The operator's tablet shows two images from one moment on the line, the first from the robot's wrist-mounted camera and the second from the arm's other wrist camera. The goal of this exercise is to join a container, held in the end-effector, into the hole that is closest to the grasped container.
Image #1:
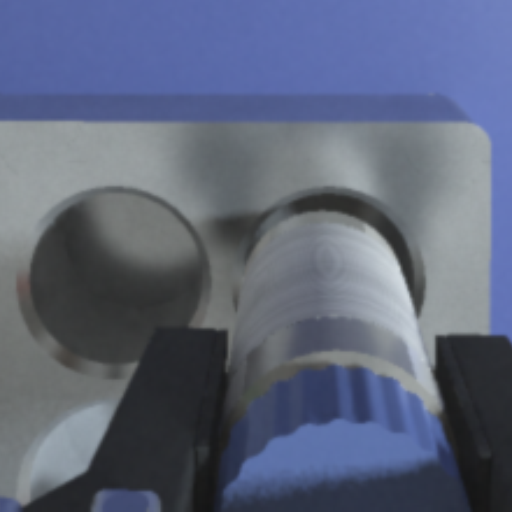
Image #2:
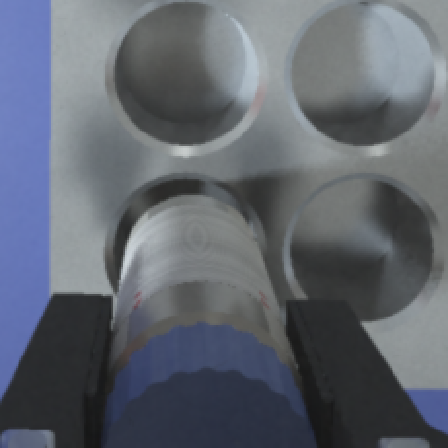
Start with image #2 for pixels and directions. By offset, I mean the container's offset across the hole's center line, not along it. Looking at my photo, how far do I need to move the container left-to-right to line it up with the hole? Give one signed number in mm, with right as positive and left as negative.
-1.4 mm
